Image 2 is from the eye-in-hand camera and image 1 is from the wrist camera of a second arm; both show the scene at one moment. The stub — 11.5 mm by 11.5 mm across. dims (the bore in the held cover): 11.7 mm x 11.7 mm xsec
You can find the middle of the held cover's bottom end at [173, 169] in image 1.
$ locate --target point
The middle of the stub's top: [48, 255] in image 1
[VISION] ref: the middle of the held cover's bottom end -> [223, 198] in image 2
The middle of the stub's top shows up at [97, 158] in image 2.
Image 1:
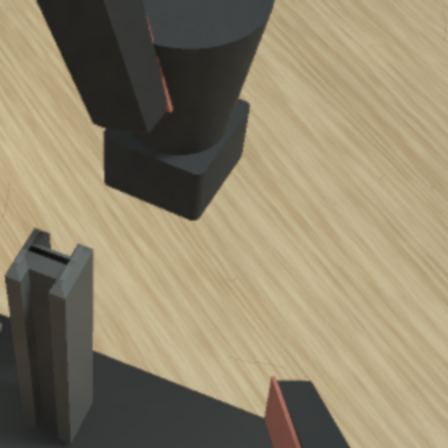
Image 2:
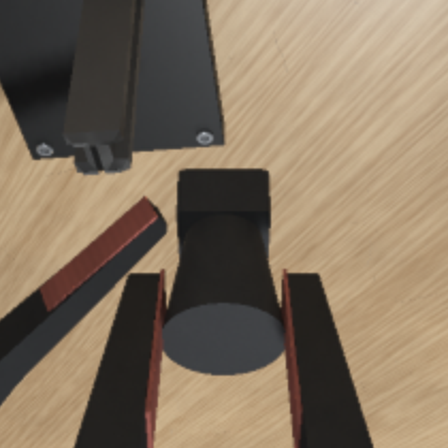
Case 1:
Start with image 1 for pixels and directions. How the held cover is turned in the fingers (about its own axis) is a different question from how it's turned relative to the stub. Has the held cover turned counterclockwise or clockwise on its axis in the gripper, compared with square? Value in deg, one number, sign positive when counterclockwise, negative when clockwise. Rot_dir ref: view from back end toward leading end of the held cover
0
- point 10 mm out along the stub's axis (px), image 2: [92, 196]
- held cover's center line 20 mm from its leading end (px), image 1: [179, 78]

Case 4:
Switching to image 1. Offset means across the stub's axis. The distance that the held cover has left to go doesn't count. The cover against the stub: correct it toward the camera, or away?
toward the camera

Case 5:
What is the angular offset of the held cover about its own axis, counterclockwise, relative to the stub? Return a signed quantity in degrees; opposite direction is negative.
-6

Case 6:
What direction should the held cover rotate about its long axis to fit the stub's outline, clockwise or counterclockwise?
counterclockwise
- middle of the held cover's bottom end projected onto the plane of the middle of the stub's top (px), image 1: [172, 178]

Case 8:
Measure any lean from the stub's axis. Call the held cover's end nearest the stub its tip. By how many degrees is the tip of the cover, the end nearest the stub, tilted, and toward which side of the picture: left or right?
2° to the right

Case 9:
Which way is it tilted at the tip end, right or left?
right
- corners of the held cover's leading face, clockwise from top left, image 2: [177, 168], [269, 167], [265, 227], [181, 227]
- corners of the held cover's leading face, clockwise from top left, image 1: [152, 118], [244, 153], [196, 224], [100, 184]
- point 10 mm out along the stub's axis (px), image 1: [46, 216]
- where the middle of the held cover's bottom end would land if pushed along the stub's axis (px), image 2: [223, 190]
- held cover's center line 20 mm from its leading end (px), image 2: [223, 275]
